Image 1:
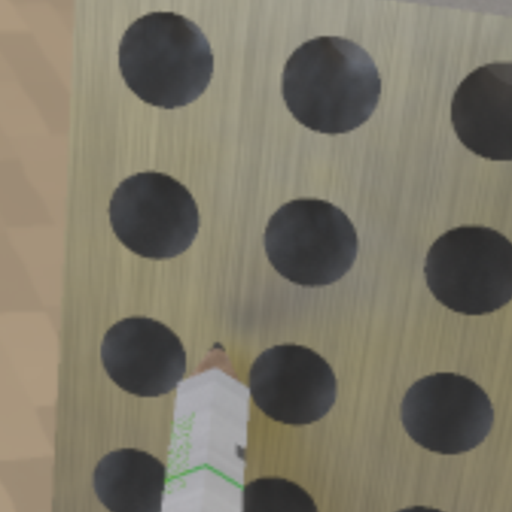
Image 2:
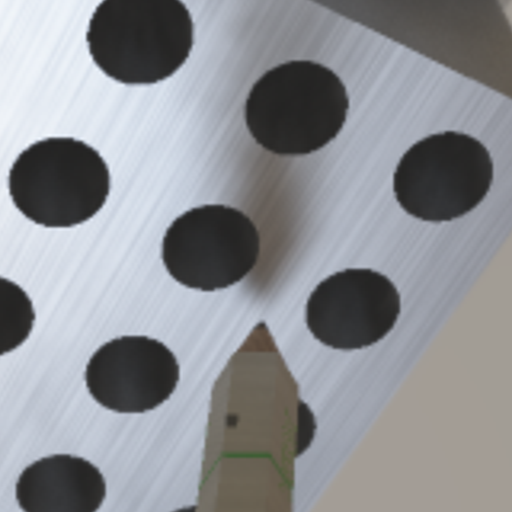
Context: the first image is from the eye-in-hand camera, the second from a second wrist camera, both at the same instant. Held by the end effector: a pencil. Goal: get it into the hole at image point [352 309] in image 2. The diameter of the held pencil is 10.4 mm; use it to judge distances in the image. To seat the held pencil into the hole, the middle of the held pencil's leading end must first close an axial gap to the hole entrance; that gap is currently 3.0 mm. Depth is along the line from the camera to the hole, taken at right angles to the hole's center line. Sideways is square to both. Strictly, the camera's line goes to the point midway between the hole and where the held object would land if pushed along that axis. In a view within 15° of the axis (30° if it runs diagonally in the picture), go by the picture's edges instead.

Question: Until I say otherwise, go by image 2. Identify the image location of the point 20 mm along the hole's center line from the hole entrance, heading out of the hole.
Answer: (378, 400)
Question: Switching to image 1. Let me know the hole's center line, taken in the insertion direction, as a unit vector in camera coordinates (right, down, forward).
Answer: [0.28, -0.53, 0.80]
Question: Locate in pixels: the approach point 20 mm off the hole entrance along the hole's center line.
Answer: (101, 425)
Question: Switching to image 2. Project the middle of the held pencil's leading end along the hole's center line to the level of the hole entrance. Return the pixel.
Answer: (259, 311)
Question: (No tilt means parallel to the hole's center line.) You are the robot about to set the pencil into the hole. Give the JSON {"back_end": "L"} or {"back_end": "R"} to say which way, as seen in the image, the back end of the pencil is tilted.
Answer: {"back_end": "L"}
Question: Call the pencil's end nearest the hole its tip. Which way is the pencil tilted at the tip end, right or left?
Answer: Right
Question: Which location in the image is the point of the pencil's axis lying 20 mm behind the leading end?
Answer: (254, 403)
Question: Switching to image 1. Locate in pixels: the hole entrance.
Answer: (143, 357)
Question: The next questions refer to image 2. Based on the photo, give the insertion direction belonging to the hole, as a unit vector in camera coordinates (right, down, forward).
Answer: [-0.07, -0.65, 0.76]
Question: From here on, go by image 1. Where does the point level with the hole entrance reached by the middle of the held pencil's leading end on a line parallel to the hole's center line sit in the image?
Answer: (223, 336)
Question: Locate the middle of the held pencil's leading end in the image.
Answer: (217, 345)
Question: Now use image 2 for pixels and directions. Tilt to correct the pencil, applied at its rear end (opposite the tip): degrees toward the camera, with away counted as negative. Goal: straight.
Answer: -8°
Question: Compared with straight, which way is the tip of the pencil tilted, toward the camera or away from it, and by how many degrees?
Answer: Away from the camera, 8°
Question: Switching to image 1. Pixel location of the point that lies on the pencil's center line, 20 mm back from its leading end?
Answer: (210, 420)
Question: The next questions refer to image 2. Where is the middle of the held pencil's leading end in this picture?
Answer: (261, 324)
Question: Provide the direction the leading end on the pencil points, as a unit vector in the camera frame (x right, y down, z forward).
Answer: [0.10, -0.57, 0.82]
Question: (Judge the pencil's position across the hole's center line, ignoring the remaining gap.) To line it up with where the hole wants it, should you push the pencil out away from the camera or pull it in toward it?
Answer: Push out
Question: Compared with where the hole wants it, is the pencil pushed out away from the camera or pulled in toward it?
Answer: Pulled in
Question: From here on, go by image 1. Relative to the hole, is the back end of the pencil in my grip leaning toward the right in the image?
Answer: Yes
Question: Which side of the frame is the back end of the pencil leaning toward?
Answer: Right
